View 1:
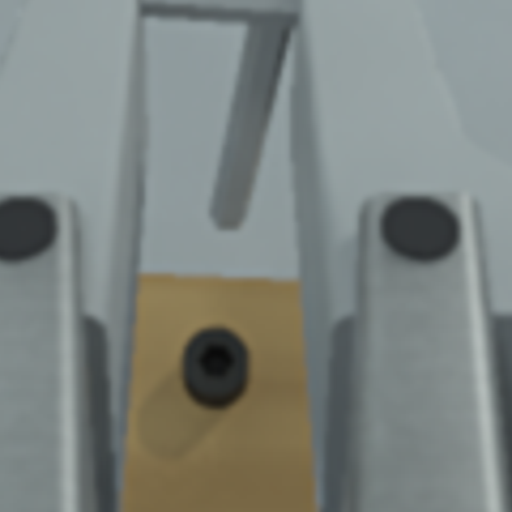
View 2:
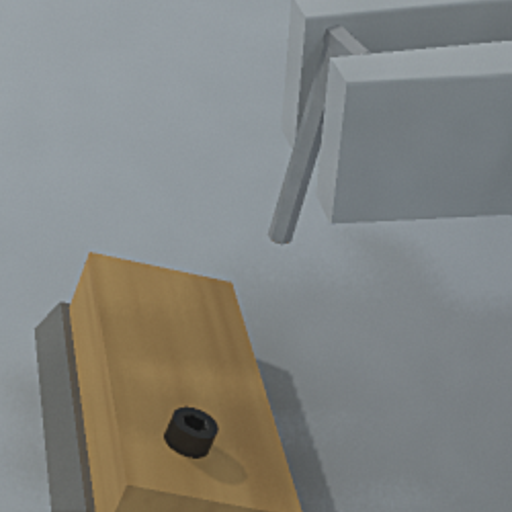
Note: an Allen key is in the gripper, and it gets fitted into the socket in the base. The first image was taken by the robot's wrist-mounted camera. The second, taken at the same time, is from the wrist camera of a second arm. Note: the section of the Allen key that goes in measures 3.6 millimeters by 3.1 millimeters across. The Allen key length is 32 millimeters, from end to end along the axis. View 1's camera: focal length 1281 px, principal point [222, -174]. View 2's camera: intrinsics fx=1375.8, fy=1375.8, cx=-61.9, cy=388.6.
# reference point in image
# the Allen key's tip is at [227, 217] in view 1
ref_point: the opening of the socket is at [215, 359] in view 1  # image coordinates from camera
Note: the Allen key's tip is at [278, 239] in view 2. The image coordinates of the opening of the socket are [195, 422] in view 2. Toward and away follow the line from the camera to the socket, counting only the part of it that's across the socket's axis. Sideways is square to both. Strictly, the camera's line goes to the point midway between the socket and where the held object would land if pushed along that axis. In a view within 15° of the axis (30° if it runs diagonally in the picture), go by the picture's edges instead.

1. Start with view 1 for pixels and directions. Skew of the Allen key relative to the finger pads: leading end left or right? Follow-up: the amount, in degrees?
Left, 7 degrees
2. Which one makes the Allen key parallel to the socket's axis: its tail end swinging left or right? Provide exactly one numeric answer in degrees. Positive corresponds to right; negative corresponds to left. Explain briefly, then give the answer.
Leading end at [227, 217]
20 mm back along its center line: [256, 85]
If it were straight, that would be at [228, 102]
The difference has a component of 28.7 px right
At about 12.01 px/mm, that's 28.7 / 12.01 = 2.4 mm
Its tail end leans asin(2.4 / 20) = 7° that way, so its leading end points left
=> -7
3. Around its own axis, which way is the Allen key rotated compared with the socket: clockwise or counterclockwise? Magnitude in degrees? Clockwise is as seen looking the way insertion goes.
Hard to tell from this view: probably between 23 degrees clockwise and 9 degrees counterclockwise. A closer look or another angle would help.
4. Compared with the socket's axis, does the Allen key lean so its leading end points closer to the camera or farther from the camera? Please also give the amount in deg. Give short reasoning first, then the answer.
If it were straight, the Allen key would be seen about 27° from end-on
It's seen about 33° from end-on
Its tail end leans 33 - 27 = 6° farther from the camera, so its leading end points closer to the camera
=> Closer, 6 degrees
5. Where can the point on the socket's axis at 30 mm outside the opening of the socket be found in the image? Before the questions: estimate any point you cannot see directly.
[214, 237]
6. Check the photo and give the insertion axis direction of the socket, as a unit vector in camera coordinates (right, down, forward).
[0.00, 0.69, 0.72]
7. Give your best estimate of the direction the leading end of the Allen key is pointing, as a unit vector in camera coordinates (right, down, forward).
[-0.12, 0.75, 0.65]
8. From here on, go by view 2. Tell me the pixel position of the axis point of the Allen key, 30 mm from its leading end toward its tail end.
[338, 43]
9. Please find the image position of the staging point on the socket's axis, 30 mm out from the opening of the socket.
[265, 271]
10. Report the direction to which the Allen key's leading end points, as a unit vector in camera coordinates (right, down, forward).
[-0.15, 0.85, 0.51]
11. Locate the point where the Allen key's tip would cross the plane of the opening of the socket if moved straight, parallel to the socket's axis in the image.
[196, 418]
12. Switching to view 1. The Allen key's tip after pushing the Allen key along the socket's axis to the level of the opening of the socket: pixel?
[226, 363]
